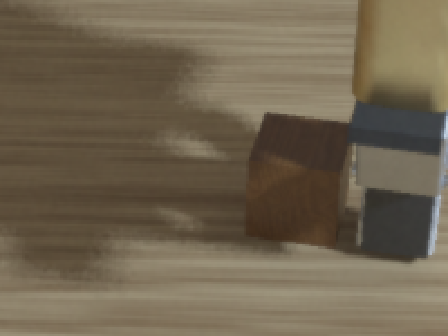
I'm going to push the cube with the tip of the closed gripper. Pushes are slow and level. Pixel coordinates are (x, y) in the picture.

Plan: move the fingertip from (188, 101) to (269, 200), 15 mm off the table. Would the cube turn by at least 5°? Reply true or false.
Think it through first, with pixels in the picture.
In the picture, it goes mostly down.
The center of mass is at (299, 179).
The push's line passes left of the center of mass.
Pushing down, left of the center of mass, turns it counterclockwise.
Answer: true
